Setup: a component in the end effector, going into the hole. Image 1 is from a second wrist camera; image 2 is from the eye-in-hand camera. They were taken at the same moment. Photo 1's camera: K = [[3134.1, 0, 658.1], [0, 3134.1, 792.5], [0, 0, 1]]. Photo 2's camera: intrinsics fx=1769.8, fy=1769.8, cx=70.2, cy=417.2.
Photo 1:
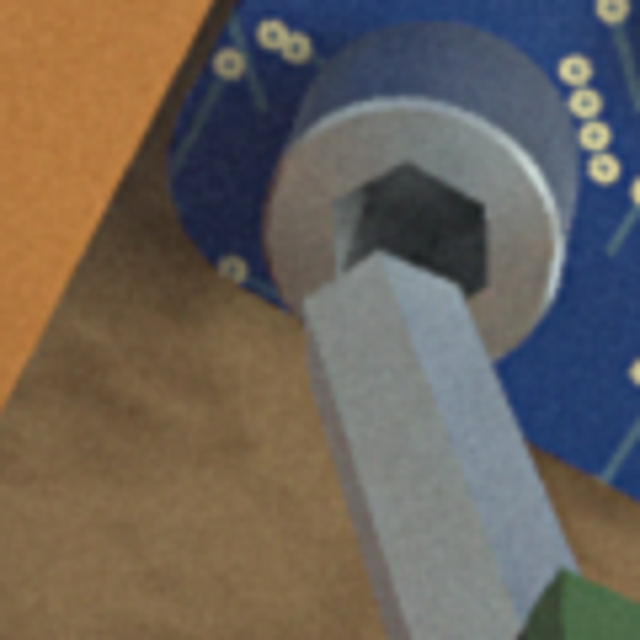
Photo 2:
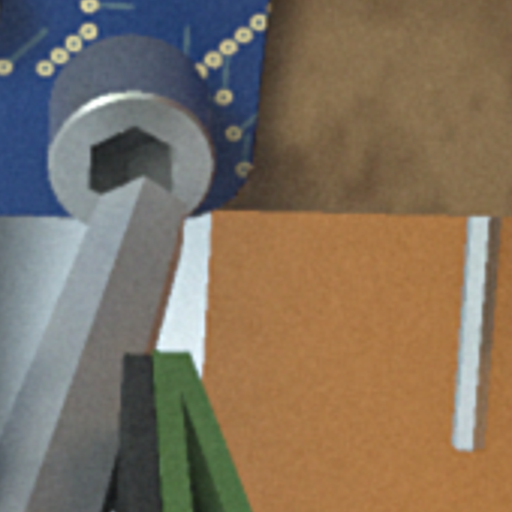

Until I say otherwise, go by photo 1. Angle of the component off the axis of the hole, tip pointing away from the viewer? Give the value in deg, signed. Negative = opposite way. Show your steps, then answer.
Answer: Tip at (381, 329)
30 mm back along its center line: (484, 614)
If it were straight, that would be at (287, 631)
The difference has a component of 59.9 px toward the viewer
At about 19.79 px/mm, that's 59.9 / 19.79 = 3.0 mm
Its tail end leans asin(3.0 / 30) = 6° that way, so its tip points away from the viewer
=> 6
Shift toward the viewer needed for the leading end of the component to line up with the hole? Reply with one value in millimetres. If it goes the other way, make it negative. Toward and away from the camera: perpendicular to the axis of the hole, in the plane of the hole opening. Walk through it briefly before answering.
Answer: Photo 1: tip at (381, 329), hole at (410, 244)
Photo 2: tip at (142, 221), hole at (132, 168)
Let g be the gap along the axis, d the offset away from photo 1's camera, and s the offset to the right in photo 1
s ≈ -0.1 mm
In photo 1 it looks 4.5 mm out along the axis: 0.42 g + 0.91 d = 4.5
In photo 2 it looks 4.8 mm out along the axis: 0.52 g - 0.1 d - 0.85 s = 4.8
Solving: g = 9.2 mm, d = 0.7 mm
=> 0.7
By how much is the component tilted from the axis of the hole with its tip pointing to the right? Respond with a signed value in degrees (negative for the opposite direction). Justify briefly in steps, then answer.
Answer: Tip at (381, 329)
30 mm back along its center line: (484, 614)
If it were straight, that would be at (287, 631)
The difference has a component of 182.9 px to the right
At about 23.35 px/mm, that's 182.9 / 23.35 = 7.8 mm
Its tail end leans asin(7.8 / 30) = 15° that way, so its tip points to the left
=> -15
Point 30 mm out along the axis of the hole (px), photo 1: (326, 515)
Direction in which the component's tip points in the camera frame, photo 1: [-0.22, -0.53, 0.82]
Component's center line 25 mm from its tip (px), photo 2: (108, 323)
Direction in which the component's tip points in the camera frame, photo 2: [0.15, -0.42, 0.89]
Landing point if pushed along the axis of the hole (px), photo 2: (139, 168)
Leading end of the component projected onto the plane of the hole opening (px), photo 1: (404, 255)
